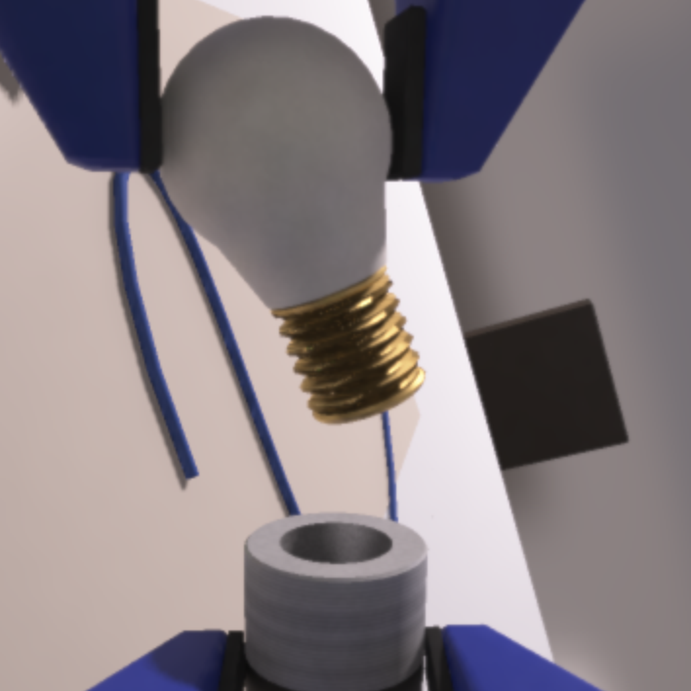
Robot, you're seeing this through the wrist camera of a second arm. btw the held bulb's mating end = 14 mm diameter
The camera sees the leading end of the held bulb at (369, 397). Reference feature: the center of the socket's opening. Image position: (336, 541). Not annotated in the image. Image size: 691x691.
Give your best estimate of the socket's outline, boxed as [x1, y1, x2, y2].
[279, 522, 392, 563]

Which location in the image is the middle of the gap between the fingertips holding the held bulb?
(280, 175)

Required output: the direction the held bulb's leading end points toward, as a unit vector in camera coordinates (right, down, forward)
[0.35, 0.89, 0.29]

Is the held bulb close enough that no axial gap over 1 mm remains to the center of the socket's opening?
No

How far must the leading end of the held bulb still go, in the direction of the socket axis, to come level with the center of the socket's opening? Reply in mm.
22 mm

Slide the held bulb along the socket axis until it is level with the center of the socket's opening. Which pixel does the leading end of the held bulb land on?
(365, 577)

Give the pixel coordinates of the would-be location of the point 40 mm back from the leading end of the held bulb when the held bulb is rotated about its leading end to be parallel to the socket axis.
(377, 20)

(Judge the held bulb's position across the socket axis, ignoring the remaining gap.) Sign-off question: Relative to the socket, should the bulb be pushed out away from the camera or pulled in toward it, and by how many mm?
Out away from the camera, 11 mm

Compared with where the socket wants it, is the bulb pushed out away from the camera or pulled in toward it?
Pulled in

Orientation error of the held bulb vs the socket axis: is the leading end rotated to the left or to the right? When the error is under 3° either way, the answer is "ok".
Right

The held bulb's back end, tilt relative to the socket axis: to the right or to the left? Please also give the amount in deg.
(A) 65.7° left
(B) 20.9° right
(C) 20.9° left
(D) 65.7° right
C

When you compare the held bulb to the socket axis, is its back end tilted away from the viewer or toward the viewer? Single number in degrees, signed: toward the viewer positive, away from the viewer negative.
8.0

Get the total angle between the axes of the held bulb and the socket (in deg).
22.3°
